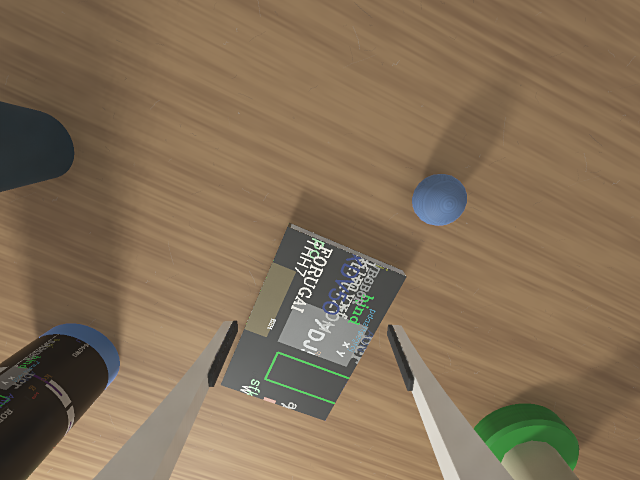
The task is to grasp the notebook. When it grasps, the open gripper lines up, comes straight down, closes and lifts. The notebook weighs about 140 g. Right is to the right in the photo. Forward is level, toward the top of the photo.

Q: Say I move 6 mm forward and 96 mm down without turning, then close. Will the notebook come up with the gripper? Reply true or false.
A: false
